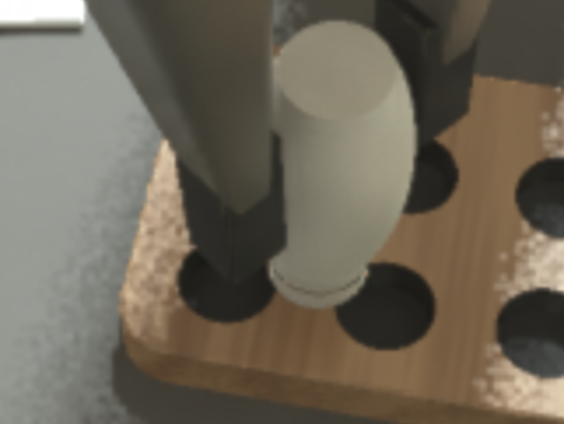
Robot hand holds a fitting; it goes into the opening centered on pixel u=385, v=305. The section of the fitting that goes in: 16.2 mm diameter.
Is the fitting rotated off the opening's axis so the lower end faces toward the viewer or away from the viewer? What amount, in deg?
Away, 2°
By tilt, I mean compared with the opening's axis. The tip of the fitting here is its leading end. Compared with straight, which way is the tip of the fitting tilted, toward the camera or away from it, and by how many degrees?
Away from the camera, 2°
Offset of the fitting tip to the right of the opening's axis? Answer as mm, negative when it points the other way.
-12.1
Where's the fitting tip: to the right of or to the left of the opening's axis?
Left
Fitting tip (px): (317, 266)
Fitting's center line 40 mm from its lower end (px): (332, 115)
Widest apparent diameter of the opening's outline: 102 px
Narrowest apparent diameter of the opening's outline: 88 px
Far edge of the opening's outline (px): (391, 262)
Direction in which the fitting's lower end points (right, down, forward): [0.03, 0.32, 0.95]
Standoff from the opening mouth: 9.1 mm
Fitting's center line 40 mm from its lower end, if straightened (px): (334, 105)
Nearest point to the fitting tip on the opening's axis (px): (391, 276)
